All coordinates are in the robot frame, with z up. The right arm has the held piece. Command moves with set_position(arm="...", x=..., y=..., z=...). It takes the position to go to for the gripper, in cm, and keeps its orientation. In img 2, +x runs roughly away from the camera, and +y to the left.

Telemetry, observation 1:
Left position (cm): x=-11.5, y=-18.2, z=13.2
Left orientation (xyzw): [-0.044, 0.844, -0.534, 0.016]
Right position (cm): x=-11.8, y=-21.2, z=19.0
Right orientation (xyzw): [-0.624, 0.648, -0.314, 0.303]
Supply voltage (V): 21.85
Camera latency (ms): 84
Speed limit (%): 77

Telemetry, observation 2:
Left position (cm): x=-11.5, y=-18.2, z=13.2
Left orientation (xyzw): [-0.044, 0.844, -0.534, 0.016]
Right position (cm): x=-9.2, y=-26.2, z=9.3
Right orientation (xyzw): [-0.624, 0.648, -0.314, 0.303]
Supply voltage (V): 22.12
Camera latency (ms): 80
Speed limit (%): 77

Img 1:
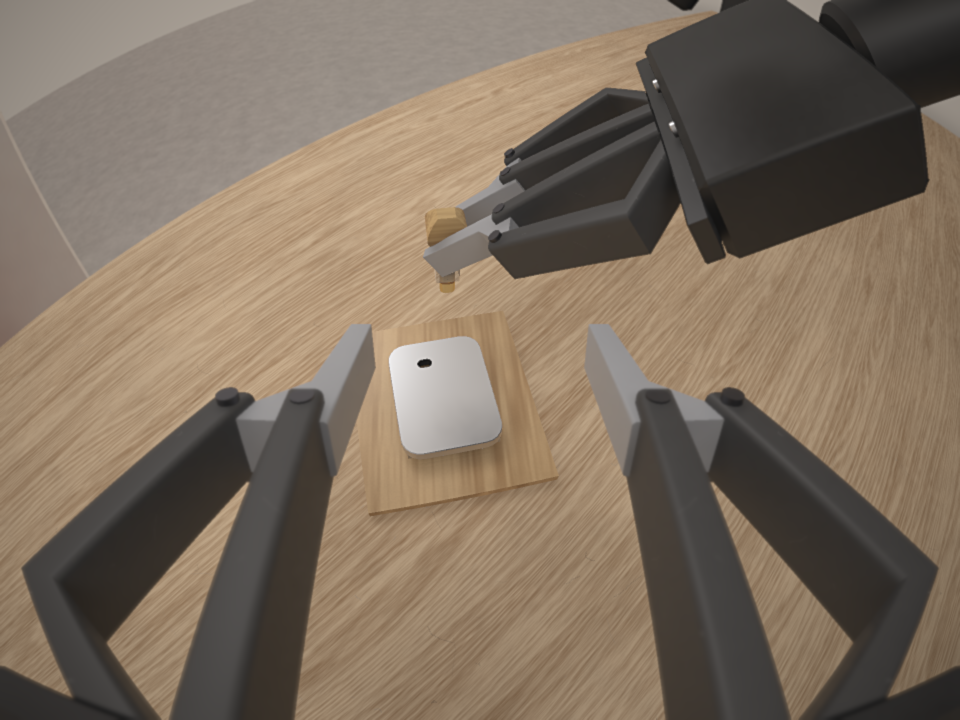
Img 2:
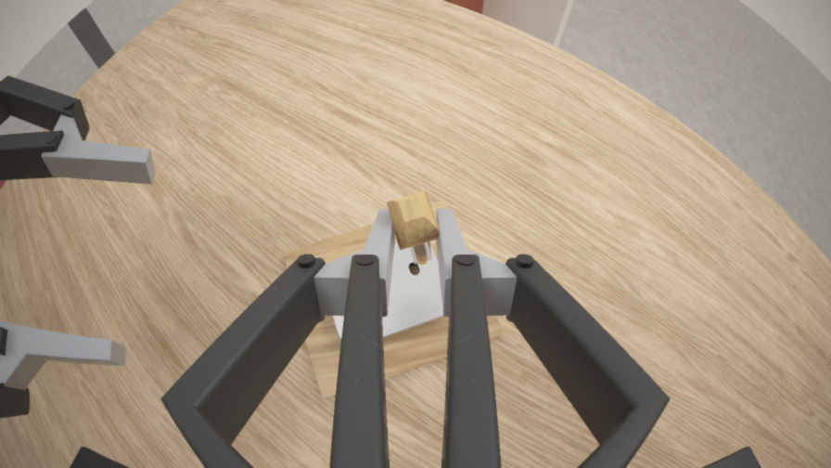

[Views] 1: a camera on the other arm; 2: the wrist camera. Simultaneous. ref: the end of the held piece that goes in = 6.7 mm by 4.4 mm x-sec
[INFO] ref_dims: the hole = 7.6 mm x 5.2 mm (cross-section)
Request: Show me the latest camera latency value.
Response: 80 ms
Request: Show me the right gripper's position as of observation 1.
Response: x=-11.8, y=-21.2, z=19.0
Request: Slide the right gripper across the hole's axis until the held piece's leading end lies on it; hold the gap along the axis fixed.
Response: set_position(arm="right", x=-7.9, y=-25.9, z=9.3)
